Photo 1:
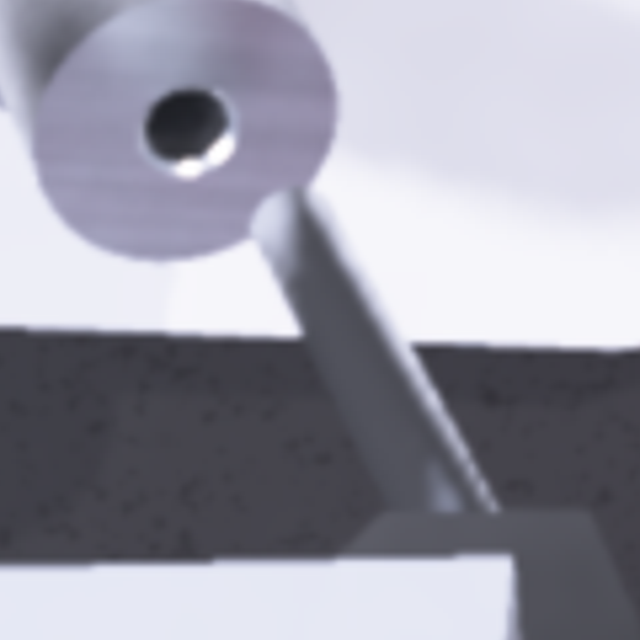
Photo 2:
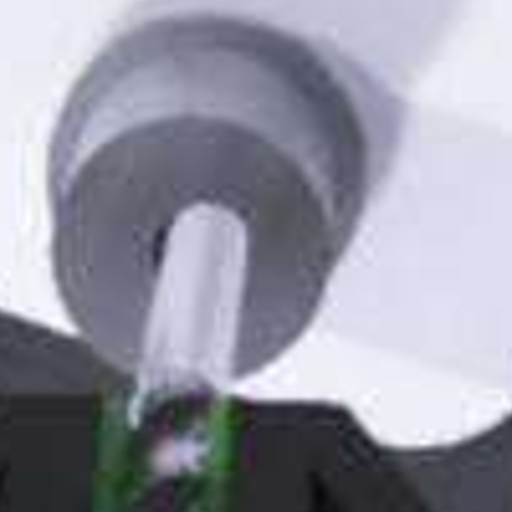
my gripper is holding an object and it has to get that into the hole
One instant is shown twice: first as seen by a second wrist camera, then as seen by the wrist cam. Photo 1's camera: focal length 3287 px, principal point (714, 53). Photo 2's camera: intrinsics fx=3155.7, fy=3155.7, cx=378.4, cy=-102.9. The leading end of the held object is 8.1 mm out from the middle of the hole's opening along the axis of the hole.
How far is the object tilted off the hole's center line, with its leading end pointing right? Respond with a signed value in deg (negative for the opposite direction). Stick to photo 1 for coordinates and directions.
-0.1
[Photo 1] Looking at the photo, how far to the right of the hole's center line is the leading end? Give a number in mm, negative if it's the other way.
+3
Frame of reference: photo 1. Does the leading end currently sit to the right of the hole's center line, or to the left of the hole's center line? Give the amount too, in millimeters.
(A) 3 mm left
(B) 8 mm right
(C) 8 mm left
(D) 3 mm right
D
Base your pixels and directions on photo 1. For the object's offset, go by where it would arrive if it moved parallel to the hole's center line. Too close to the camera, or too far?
Too far.
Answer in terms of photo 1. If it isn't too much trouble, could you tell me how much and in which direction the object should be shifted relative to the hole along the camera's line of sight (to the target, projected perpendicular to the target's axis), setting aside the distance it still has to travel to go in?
2 mm toward the camera
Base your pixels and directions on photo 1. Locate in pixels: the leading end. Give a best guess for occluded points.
(290, 219)
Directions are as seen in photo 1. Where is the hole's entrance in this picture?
(188, 130)
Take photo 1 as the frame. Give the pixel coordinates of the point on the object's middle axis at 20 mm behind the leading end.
(410, 446)
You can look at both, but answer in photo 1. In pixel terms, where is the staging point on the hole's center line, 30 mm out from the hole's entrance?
(353, 463)
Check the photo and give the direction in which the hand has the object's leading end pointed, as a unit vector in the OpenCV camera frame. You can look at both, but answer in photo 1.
[-0.37, -0.48, 0.80]
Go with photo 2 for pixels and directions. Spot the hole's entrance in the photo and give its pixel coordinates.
(190, 253)
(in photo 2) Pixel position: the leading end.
(208, 240)
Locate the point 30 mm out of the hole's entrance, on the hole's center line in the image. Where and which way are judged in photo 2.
(155, 426)
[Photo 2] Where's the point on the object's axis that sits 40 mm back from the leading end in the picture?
(162, 497)
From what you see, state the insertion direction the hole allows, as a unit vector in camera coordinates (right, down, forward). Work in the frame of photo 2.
[0.00, -0.16, 0.99]
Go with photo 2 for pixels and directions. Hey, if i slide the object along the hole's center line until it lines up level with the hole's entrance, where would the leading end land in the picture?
(215, 201)
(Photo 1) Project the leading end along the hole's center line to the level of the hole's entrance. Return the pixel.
(248, 139)
